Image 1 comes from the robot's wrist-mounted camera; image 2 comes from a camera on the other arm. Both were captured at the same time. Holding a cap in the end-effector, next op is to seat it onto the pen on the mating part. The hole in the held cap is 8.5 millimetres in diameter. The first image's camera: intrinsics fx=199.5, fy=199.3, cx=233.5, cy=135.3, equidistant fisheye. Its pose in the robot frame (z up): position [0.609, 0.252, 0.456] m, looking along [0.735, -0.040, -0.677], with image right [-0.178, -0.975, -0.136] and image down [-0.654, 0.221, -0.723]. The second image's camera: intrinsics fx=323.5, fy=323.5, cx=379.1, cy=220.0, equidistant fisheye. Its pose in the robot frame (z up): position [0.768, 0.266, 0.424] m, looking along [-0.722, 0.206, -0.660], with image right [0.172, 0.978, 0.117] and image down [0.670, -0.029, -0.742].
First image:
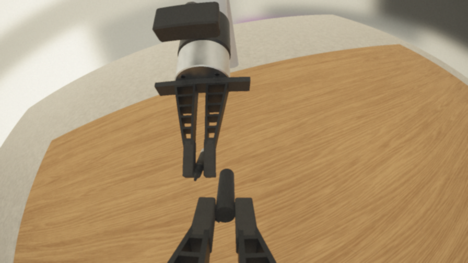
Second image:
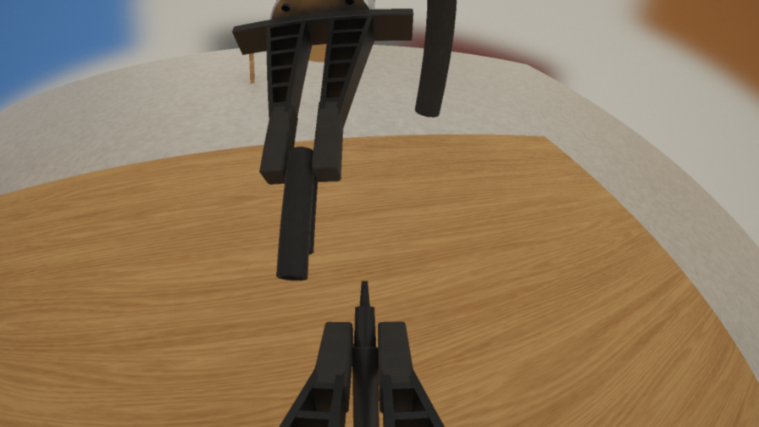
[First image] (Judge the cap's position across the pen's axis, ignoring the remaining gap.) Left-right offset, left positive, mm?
-22.9 mm
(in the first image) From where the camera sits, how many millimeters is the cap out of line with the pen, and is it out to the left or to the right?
22.9 mm, to the right
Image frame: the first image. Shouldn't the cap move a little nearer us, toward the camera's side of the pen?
No
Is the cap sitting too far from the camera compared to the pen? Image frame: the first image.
No
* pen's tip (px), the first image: (195, 179)
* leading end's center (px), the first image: (226, 174)
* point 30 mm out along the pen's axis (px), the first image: (187, 201)
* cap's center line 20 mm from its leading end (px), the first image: (226, 188)
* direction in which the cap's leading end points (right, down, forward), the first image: [-0.01, -0.26, 0.96]
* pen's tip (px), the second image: (364, 281)
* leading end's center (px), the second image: (291, 278)
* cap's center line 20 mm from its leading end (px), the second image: (295, 223)
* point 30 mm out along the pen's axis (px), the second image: (364, 201)
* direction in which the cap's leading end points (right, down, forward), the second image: [0.01, 0.94, -0.35]
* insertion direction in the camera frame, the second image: [0.01, 0.94, -0.35]
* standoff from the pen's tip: 0.2 mm
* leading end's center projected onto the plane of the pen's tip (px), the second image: (291, 278)
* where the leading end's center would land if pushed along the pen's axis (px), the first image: (226, 174)
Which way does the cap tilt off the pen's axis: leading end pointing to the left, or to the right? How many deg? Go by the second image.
0°
